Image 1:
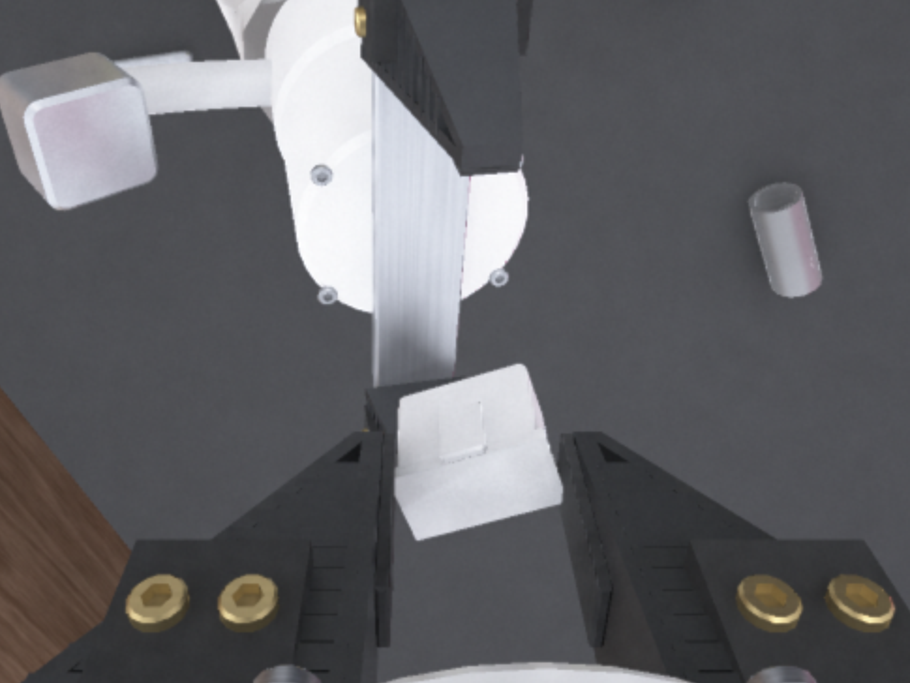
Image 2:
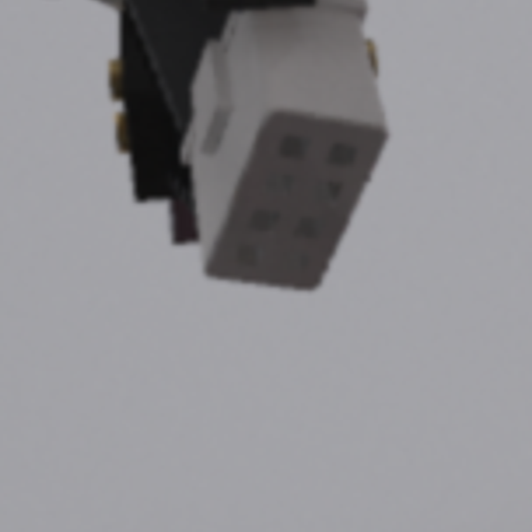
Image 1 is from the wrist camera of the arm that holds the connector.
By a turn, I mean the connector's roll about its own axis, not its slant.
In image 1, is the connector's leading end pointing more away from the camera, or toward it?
Away
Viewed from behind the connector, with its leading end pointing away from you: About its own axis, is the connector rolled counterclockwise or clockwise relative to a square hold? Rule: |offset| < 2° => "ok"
Counterclockwise
